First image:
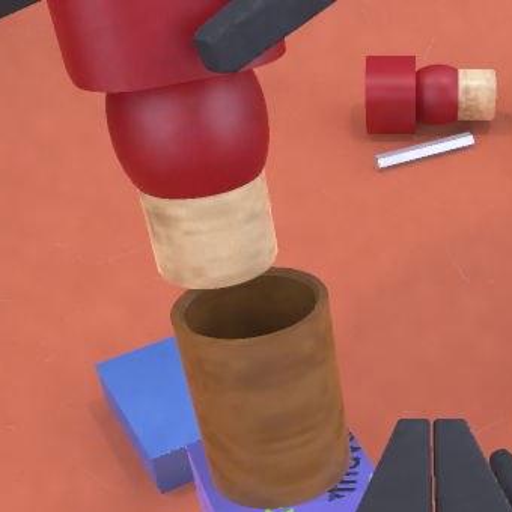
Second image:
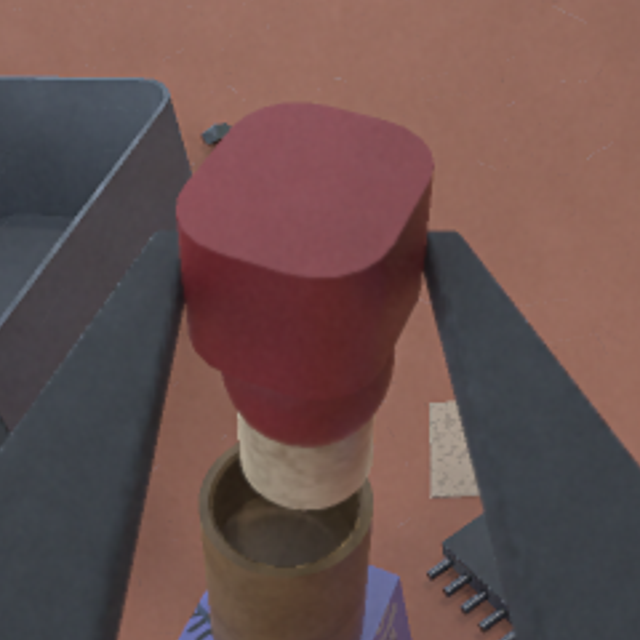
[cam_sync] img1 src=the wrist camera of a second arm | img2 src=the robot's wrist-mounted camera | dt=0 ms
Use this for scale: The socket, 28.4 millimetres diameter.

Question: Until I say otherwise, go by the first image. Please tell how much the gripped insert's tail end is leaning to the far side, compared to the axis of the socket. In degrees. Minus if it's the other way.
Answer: 0
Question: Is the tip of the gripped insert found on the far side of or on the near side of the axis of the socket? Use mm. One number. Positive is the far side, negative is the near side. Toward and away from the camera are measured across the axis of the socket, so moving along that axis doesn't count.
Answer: 1.7
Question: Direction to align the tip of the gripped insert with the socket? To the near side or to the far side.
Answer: near side
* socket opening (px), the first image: (249, 303)
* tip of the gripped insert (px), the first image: (219, 262)
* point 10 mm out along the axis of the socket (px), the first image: (241, 260)
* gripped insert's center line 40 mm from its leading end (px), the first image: (177, 64)
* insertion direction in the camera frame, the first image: [0.07, 0.80, 0.60]
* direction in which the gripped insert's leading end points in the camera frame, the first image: [0.07, 0.80, 0.60]
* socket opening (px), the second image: (286, 499)
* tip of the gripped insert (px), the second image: (306, 457)
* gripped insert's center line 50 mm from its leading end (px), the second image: (307, 263)
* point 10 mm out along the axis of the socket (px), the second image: (285, 468)
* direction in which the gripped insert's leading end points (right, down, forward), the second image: [0.01, 0.73, 0.68]
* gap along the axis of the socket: 9.6 mm
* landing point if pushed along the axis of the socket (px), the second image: (306, 487)
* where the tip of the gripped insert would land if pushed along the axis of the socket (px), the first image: (227, 303)
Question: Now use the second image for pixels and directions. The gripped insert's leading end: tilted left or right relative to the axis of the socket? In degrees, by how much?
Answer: 0°
